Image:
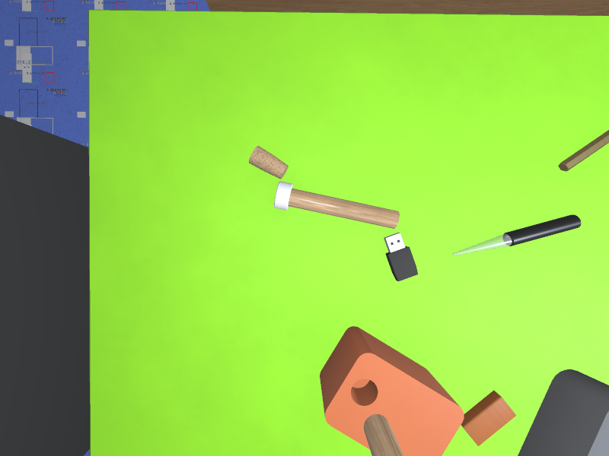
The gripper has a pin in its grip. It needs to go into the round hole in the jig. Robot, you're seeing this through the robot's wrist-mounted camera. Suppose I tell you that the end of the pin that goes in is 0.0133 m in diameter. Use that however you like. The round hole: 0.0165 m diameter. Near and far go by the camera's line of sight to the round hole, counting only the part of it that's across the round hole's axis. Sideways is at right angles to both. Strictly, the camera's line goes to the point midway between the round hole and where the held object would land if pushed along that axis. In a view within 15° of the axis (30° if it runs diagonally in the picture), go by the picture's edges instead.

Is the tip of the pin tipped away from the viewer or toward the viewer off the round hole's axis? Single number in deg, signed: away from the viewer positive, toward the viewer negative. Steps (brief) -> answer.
If it were straight, the pin would be seen about 37° from end-on
It's seen about 37° from end-on
Its back end leans 37 - 37 = 0°
Answer: 0
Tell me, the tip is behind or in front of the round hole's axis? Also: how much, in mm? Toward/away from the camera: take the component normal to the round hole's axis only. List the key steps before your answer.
Tip at [376, 427], round hole at [364, 392]
Gap along the axis ≈ 28.5 mm
Pushed straight in, it lands at [364, 394]
Its miss has a component of 1.9 px away from the viewer
Scale that way ≈ 1.63 px/mm
Offset = 1.9 / 1.63 = 1.2 mm
Answer: 1.2 mm behind
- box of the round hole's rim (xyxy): [350, 378, 377, 405]
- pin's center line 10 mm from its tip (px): [382, 441]
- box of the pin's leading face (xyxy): [363, 414, 389, 439]
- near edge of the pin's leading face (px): [372, 415]
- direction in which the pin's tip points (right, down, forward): [-0.02, -0.01, 1.00]
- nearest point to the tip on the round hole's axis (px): [376, 424]
